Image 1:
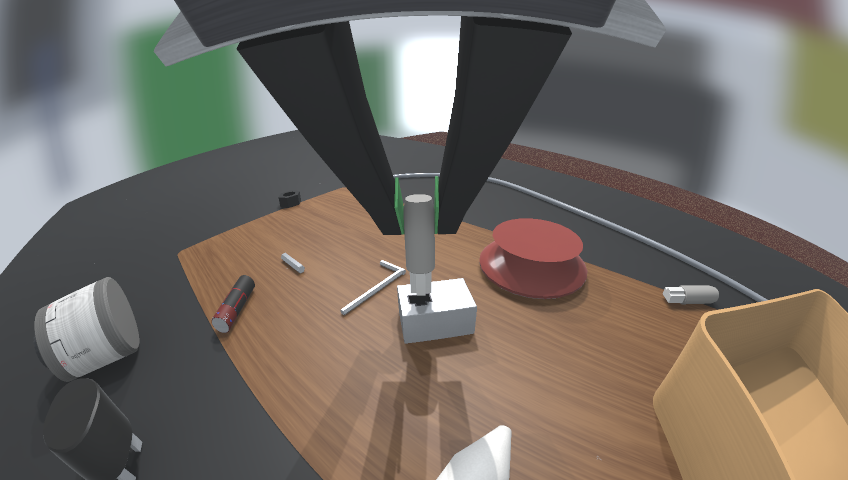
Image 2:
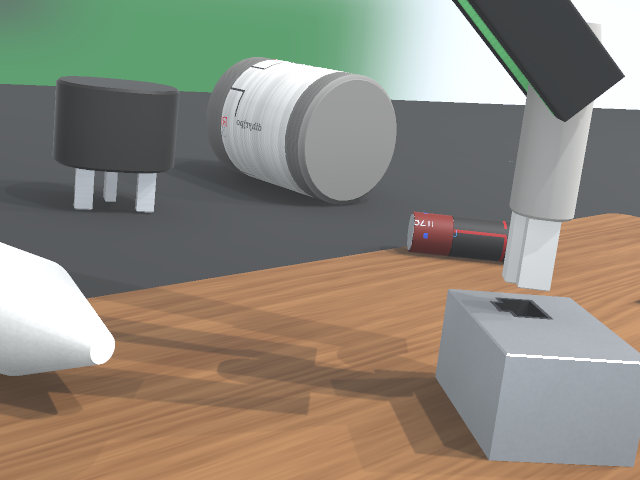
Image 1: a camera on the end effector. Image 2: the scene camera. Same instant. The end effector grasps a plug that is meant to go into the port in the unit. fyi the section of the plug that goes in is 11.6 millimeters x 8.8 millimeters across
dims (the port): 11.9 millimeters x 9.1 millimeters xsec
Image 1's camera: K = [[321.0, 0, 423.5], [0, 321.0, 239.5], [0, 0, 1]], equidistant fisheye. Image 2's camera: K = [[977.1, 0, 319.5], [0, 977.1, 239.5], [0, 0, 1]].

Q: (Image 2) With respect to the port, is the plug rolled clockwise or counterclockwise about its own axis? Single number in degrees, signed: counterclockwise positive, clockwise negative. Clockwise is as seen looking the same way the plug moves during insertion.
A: -10
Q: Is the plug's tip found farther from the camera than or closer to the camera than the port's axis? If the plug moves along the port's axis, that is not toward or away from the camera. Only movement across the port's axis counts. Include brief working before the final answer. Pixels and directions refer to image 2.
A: Image 2: tip at (529, 282), port at (523, 308)
Image 1: tip at (421, 290), port at (419, 298)
Let g be the gap along the axis, d the offset away from image 2's camera, and s the offset to the right in image 2
s ≈ 0.3 mm
In image 2 it looks 5.6 mm out along the axis: 0.96 g + 0.27 d = 5.6
In image 1 it looks 1.1 mm across the axis (right is positive): -0.97 d + 0.24 s = 1.1
Solving: g = 6.1 mm, d = -1.1 mm
Answer: closer
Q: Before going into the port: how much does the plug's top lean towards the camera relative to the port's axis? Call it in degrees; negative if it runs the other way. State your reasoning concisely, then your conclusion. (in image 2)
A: If it were straight, the plug would be seen about 76° from end-on
It's seen about 76° from end-on
Its top leans 76 - 76 = 0°
Answer: 0
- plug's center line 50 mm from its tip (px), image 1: (418, 207)
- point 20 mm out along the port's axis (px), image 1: (418, 269)
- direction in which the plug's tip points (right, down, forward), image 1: [0.02, 0.88, 0.47]
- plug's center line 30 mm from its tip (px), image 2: (552, 142)
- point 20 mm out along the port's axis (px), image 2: (538, 217)
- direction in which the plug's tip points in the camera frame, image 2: [-0.11, 0.97, 0.23]
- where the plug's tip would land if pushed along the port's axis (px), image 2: (524, 309)
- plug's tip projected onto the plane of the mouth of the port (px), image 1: (421, 298)
